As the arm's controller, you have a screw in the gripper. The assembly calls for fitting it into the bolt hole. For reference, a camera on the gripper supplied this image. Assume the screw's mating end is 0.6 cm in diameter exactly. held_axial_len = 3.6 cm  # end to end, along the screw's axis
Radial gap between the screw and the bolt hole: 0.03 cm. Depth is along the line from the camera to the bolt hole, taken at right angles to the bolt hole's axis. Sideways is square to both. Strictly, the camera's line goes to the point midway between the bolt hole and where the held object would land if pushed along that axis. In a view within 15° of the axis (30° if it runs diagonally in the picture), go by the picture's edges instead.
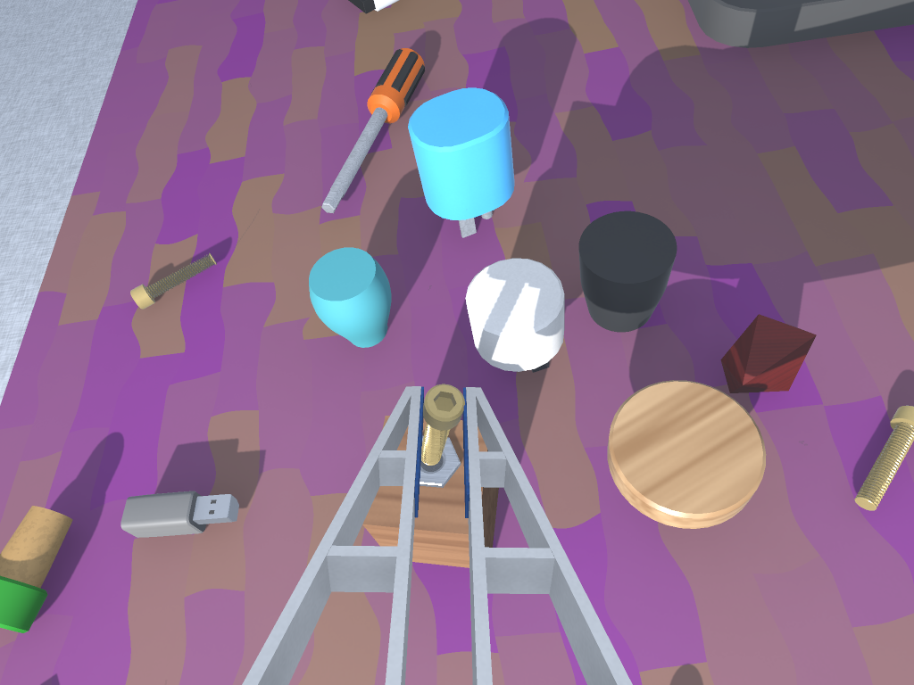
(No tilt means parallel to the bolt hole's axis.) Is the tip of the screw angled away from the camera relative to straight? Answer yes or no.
yes
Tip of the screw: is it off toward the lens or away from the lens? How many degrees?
Away from the lens, 9°
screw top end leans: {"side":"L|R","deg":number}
{"side":"R","deg":12}
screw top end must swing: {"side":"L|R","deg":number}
{"side":"L","deg":12}
